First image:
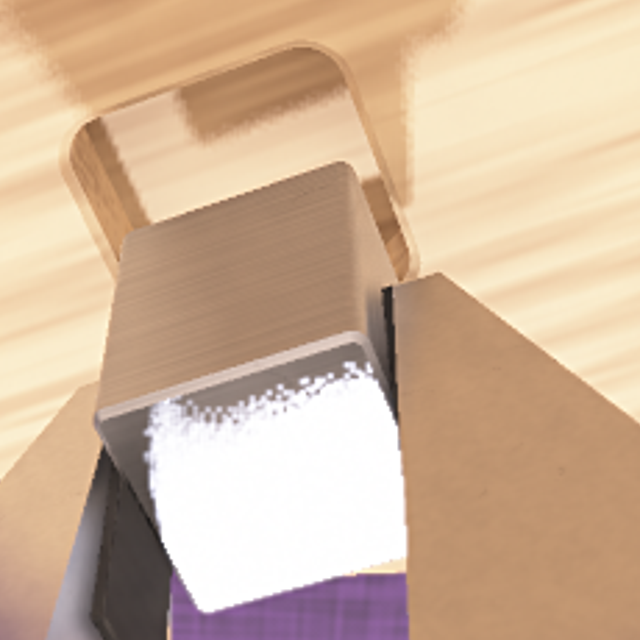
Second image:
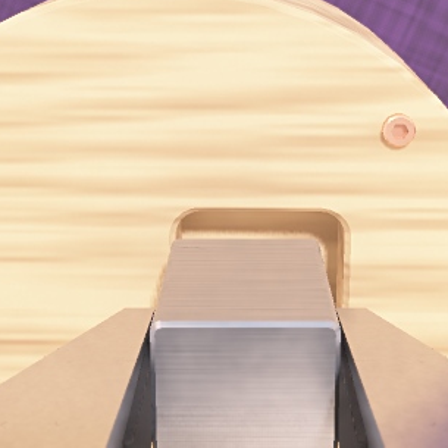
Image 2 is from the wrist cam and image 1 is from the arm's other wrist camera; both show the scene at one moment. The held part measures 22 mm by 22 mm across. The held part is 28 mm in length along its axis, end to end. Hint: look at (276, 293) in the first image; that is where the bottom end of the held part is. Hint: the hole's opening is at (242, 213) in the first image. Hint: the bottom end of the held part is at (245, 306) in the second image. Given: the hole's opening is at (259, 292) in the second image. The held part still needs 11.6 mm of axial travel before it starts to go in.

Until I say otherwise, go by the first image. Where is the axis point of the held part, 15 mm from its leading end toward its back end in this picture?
(275, 387)

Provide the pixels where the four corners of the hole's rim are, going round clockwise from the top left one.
(53, 137), (328, 37), (421, 286), (167, 369)

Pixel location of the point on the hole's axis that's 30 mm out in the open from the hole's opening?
(233, 375)

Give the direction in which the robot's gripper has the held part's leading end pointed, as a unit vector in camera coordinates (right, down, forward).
[0.00, -0.56, 0.83]

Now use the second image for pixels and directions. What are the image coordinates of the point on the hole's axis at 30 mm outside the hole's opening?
(260, 399)

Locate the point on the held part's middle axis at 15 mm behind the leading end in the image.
(245, 355)

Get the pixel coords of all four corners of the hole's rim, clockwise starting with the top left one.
(174, 213), (345, 213), (341, 367), (177, 366)

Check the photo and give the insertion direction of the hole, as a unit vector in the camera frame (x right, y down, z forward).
[0.01, -0.23, 0.97]

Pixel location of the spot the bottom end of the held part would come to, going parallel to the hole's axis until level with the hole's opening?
(246, 272)

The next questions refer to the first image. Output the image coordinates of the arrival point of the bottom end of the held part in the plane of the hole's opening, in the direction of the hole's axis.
(276, 236)

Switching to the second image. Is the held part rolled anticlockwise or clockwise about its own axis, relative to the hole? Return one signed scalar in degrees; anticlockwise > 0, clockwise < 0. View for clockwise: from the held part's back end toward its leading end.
0

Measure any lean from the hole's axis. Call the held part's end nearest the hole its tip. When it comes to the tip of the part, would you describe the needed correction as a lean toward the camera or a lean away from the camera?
Toward

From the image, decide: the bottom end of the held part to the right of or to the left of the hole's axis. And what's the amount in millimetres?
2.3 mm left

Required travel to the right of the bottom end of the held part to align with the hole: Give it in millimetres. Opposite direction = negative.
+2.3

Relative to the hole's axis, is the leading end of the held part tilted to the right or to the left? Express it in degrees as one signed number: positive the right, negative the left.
-1

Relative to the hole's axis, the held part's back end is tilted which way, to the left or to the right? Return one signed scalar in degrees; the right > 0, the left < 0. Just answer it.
+1

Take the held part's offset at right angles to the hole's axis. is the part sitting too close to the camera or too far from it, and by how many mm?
too close to the camera, 3.4 mm

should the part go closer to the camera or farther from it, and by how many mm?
farther from the camera, 3.4 mm

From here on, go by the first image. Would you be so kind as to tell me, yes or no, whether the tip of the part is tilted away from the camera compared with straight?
No
